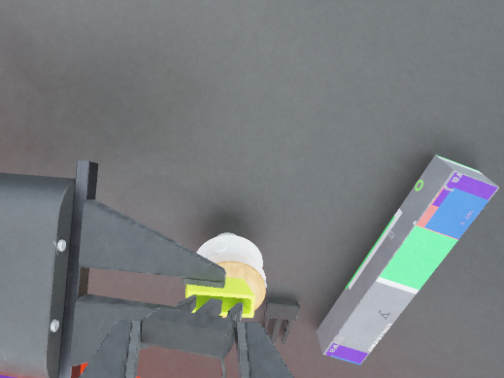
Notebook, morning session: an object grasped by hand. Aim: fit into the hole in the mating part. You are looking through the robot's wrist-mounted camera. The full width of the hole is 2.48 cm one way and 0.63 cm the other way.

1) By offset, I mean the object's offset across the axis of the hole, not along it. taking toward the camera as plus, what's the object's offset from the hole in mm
+1.3 mm
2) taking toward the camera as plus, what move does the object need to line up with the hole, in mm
-1.3 mm
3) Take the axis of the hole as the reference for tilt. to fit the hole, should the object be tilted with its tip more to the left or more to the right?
left
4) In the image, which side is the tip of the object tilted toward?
Right
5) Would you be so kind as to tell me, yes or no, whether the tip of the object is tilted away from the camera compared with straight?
Yes
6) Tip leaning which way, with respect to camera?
Away from the camera.
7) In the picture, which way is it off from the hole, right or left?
left
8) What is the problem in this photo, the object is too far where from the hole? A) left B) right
A
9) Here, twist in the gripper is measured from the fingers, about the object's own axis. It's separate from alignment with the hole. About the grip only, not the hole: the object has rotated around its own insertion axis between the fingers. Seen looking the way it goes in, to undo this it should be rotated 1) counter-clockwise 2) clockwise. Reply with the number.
1
